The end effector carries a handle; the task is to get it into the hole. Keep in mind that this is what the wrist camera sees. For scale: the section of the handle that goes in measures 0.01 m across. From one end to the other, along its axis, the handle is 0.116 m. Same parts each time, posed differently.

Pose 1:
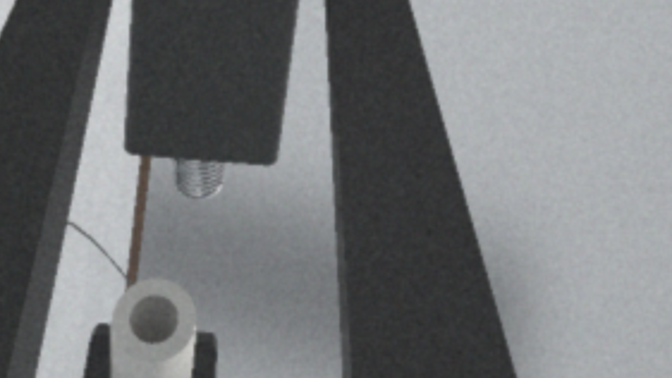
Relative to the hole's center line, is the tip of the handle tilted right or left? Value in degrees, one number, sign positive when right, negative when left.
-1
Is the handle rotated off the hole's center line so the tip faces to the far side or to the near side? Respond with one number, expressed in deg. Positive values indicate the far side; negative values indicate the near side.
0
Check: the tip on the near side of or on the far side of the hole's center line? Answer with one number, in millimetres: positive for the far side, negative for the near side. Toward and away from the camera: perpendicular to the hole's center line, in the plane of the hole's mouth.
1.1
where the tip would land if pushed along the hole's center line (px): (187, 314)

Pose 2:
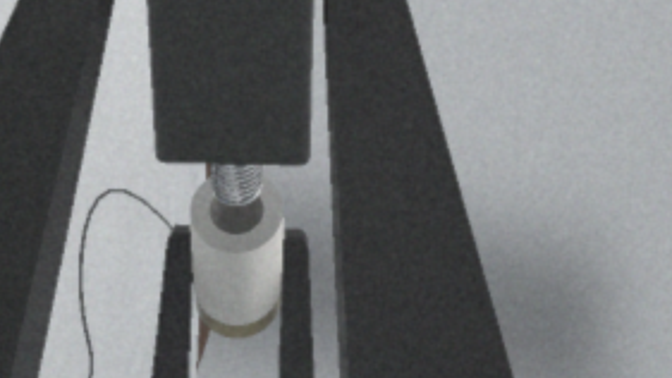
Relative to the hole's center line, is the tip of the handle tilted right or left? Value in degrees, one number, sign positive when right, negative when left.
0
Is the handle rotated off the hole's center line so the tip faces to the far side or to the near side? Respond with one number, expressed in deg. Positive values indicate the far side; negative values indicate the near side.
0
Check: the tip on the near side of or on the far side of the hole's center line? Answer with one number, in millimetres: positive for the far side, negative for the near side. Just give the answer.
0.3
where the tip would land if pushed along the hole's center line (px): (237, 208)

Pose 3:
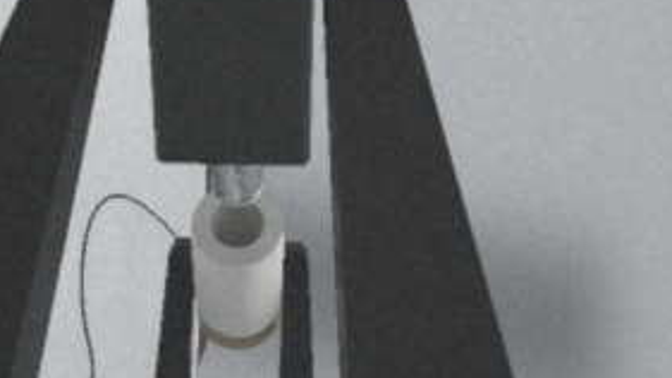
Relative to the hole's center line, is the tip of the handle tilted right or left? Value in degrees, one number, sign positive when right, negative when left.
0
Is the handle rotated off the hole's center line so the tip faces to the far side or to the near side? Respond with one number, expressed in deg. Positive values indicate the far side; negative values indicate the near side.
0
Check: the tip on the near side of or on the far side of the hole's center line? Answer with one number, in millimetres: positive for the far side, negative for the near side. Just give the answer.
0.0
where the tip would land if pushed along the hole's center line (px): (237, 223)

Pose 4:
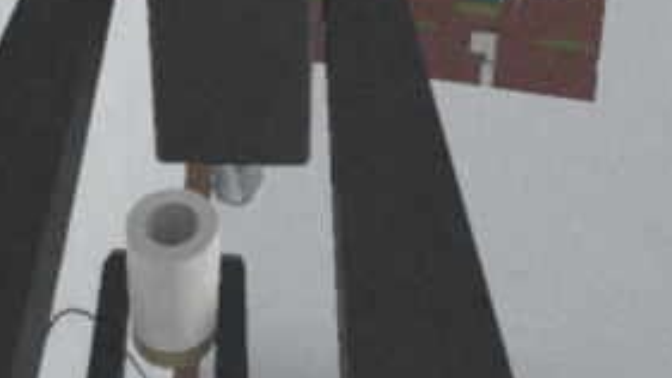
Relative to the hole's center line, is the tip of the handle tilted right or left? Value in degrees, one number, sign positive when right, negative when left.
1
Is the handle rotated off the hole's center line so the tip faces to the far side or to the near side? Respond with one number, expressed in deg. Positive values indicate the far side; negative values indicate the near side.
9
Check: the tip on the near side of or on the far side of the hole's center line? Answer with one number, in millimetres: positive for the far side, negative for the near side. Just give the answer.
-1.6
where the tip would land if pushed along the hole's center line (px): (236, 227)
